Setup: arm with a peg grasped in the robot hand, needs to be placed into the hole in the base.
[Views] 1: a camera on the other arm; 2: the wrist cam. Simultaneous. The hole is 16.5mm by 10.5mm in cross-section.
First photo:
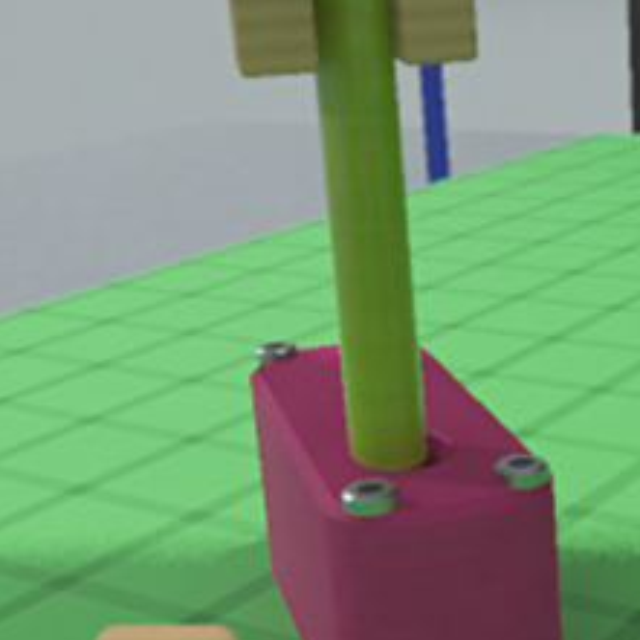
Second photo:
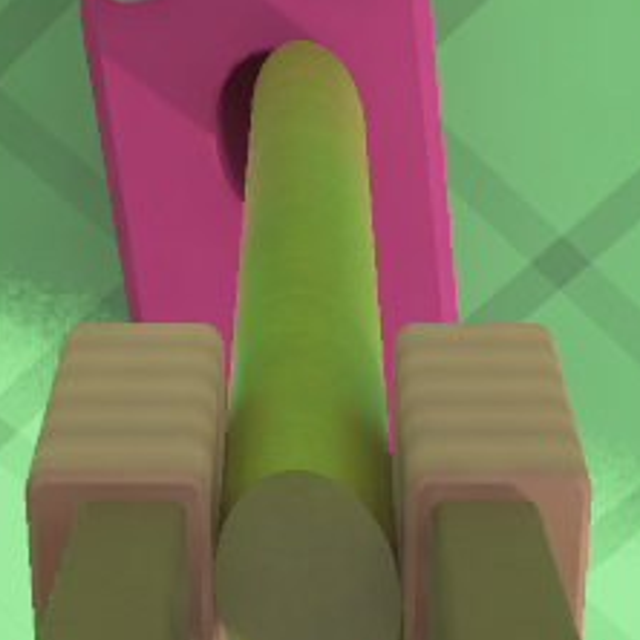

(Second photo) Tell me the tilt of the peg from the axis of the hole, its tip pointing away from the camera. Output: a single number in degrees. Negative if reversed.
0.0

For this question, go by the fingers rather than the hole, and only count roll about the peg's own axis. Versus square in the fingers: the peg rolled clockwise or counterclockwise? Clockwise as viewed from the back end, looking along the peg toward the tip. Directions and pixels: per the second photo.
counterclockwise

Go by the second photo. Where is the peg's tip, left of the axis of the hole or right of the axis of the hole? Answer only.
right

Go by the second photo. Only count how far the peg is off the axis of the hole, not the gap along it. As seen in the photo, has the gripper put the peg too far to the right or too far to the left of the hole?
It has put it too far to the right.

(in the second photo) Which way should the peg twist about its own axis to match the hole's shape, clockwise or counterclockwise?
clockwise

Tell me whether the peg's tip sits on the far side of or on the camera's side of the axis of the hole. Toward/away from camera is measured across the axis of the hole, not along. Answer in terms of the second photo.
camera's side

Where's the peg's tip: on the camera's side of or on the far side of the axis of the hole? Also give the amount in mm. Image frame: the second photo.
camera's side, 2 mm

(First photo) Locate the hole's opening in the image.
(408, 446)

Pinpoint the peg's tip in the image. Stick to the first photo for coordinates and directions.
(388, 450)

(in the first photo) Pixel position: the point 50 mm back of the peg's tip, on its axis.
(354, 69)

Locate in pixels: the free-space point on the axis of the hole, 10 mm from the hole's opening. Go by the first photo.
(402, 375)

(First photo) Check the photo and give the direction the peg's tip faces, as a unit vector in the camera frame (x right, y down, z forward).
[0.05, 0.95, 0.30]

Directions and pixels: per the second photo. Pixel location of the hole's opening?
(274, 141)

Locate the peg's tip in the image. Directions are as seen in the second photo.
(308, 124)

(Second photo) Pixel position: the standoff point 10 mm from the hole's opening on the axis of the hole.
(272, 189)

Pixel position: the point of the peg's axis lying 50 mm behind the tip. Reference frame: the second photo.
(308, 448)

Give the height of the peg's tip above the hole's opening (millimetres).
0 mm

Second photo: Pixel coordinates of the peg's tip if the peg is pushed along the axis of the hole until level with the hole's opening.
(308, 122)

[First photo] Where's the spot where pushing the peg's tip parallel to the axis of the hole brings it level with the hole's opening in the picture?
(388, 453)

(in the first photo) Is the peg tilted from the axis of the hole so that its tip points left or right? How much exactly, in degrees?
0.0 degrees

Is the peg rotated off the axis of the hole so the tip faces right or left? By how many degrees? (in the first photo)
0.0 degrees
